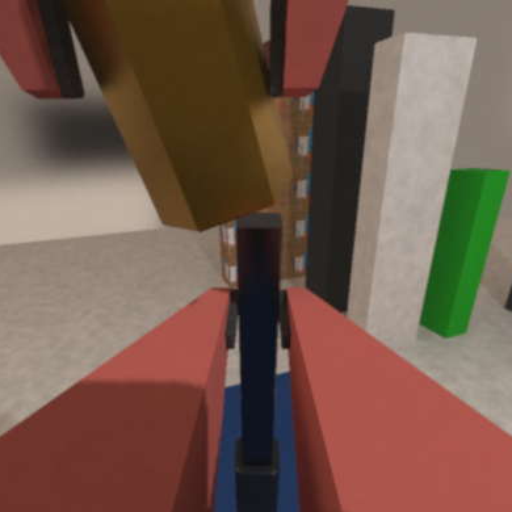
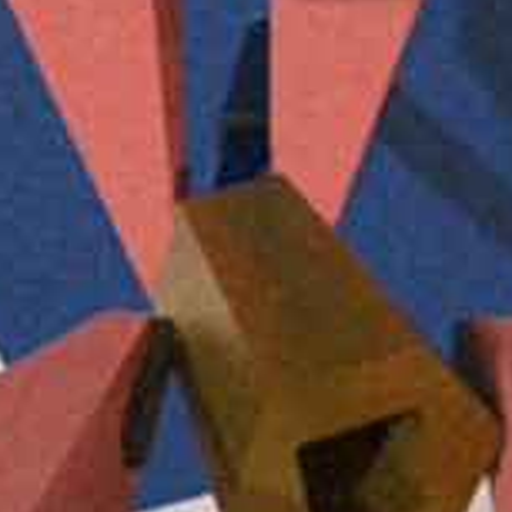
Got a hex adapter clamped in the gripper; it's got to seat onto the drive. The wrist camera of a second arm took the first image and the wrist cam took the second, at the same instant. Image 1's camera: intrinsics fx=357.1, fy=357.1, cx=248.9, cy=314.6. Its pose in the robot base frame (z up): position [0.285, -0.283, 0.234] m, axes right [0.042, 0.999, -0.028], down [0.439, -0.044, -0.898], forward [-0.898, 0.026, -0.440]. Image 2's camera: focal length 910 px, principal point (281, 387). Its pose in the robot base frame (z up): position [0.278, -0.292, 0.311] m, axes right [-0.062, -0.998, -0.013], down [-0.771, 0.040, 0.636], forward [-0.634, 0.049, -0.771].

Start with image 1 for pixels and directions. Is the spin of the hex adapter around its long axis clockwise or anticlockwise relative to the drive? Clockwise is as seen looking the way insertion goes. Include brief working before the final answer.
Across its leading end, its midline runs from (167, 224) to (289, 180)
Matched to the drive, that would run from (168, 220) to (291, 182)
So it's rolled about 11° anticlockwise
Answer: Anticlockwise
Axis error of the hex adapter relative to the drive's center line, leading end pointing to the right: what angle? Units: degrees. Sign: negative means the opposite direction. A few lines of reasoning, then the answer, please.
Leading end at (228, 202)
20 mm back along its center line: (179, 59)
If it were straight, that would be at (222, 51)
The difference has a component of 43.0 px to the left
At about 7.5 px/mm, that's 43.0 / 7.5 = 5.7 mm
Its back end leans asin(5.7 / 20) = 17° that way, so its leading end points to the right
Answer: 17
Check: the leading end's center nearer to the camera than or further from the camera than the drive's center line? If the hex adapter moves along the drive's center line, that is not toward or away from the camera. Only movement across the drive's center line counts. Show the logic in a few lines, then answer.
Image 1: leading end at (228, 202), drive at (259, 219)
Image 2: leading end at (249, 269), drive at (214, 345)
Let g be the gap along the axis, d the offset away from image 1's camera, and s the offset to the right in image 1
s ≈ -5.6 mm
In image 1 it looks 2.7 mm out along the axis: 0.95 g + 0.32 d + 0.01 s = 2.7
In image 2 it looks -9.0 mm out along the axis: 0.5 g + 0.84 d + 0.2 s = -9.0
Solving: g = 7.6 mm, d = -13.9 mm
Answer: Nearer
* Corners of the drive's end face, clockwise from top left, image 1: (237, 212), (280, 212), (283, 227), (235, 227)
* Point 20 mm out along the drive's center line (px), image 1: (259, 109)
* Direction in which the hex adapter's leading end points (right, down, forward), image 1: [0.29, 0.79, 0.54]
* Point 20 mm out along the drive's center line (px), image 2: (196, 437)
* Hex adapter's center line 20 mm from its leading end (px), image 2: (297, 354)
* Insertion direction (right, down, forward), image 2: [0.04, -0.53, 0.85]
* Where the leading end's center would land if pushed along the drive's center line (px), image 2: (253, 241)
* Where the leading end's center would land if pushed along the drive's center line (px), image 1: (230, 246)
